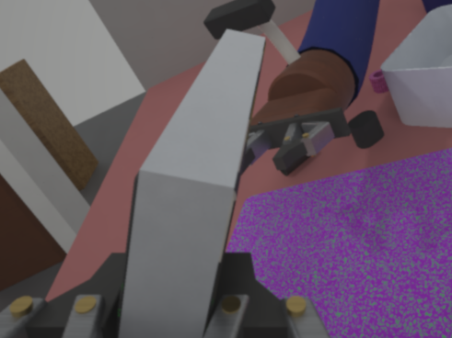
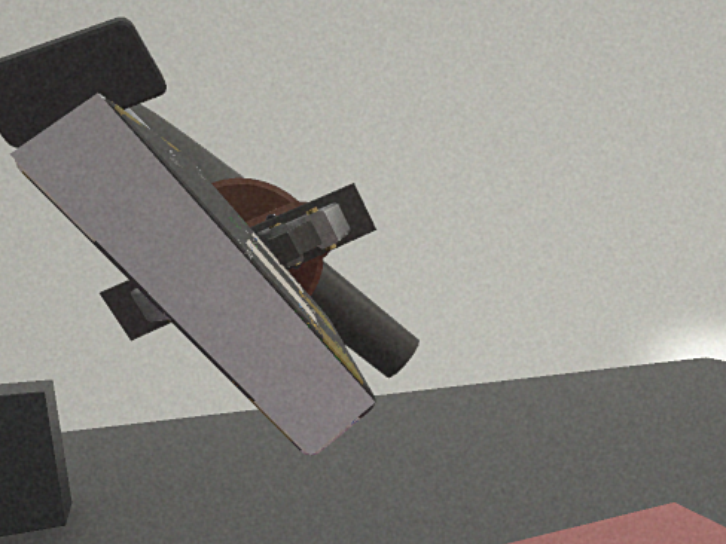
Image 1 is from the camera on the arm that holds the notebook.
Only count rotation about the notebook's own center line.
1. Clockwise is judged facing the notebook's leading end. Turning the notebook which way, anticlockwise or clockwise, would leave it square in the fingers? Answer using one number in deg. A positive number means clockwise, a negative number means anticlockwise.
13
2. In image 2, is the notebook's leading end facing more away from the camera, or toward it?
Toward
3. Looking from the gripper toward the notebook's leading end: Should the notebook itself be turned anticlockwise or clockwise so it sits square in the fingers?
Anticlockwise
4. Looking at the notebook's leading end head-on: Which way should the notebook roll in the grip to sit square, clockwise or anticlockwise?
Clockwise
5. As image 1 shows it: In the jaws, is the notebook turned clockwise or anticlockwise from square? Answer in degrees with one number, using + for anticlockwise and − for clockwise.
-13
